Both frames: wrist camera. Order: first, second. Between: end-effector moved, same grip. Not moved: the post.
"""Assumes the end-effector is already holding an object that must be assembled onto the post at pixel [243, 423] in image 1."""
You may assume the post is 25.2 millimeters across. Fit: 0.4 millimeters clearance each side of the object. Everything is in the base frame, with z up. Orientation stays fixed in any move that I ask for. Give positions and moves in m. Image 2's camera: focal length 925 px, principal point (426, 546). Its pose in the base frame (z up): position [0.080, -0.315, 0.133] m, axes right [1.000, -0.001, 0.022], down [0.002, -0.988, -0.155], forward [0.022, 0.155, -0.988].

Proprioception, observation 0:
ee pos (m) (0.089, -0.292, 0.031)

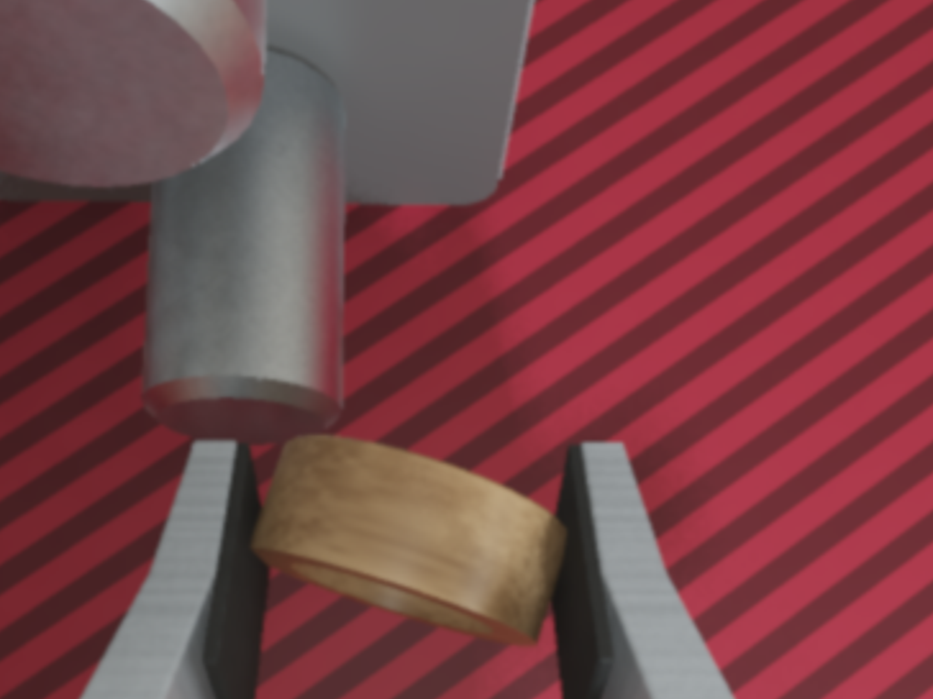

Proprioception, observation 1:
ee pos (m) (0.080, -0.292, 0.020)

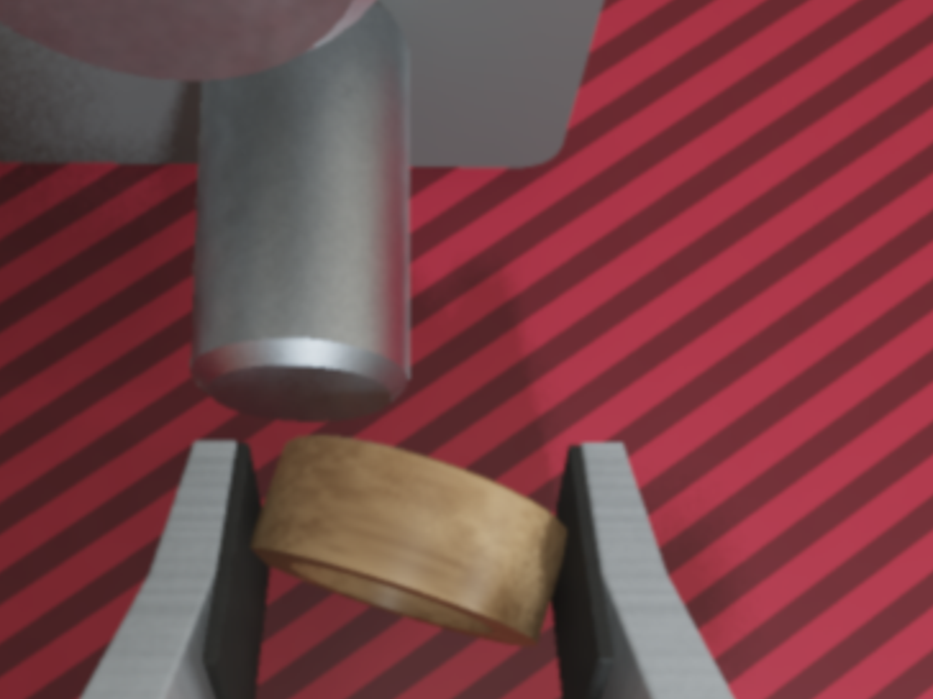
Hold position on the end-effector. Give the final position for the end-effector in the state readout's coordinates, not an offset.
(0.080, -0.292, 0.020)
